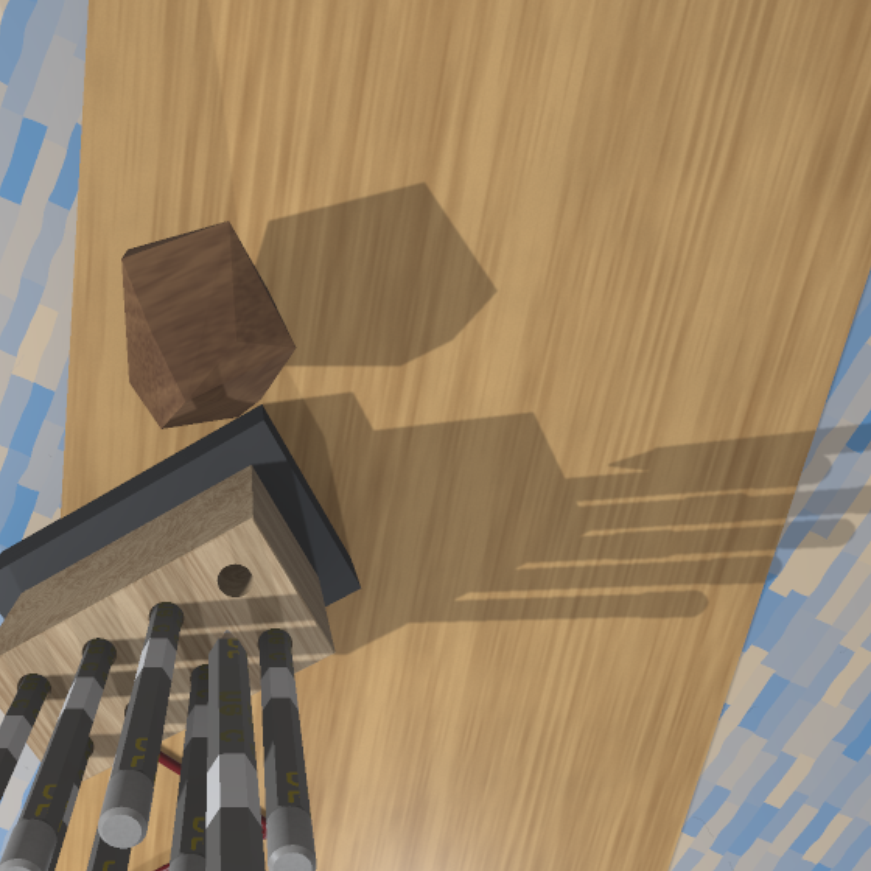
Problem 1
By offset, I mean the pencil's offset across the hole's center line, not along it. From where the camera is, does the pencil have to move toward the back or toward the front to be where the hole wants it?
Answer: front
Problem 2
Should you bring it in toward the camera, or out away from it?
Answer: In toward the camera
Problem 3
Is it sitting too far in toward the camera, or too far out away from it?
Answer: Too far out away from it
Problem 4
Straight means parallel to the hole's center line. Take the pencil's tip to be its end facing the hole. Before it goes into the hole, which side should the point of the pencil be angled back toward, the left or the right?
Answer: It should be angled back toward the right.
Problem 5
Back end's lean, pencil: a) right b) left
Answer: a
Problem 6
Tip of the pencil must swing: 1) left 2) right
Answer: 2
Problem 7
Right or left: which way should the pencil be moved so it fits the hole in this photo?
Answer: right
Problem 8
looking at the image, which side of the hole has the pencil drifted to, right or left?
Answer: left
